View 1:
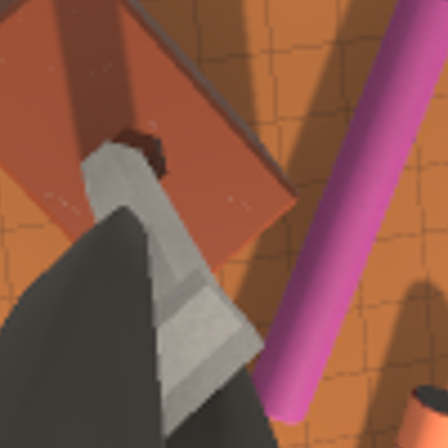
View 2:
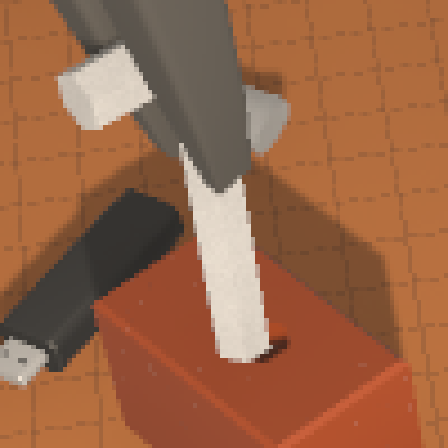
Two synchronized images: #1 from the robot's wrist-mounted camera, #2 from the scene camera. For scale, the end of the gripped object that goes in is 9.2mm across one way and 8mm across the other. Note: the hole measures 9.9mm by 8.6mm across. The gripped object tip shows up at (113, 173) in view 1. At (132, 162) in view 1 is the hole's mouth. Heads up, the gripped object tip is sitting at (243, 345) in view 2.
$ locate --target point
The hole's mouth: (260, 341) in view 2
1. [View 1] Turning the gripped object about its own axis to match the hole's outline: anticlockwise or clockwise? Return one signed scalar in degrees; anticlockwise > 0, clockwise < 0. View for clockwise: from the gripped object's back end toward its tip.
0
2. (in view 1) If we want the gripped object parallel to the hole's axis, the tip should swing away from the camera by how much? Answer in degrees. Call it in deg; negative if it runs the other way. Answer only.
-2
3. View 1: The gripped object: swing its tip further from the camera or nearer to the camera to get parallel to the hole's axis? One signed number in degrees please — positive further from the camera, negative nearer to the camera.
-2
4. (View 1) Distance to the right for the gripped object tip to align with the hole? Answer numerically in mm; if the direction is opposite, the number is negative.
2.8
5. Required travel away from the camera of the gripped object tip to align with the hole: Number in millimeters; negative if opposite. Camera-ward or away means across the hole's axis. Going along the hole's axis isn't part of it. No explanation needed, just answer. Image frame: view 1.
-0.3
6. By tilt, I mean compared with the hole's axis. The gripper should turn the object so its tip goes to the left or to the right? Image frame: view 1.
So the tip goes to the right.
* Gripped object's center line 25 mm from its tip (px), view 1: (142, 233)
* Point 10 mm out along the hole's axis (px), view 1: (142, 188)
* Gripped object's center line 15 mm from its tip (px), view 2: (229, 269)
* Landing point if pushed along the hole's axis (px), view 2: (243, 347)
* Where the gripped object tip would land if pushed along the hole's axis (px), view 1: (113, 172)
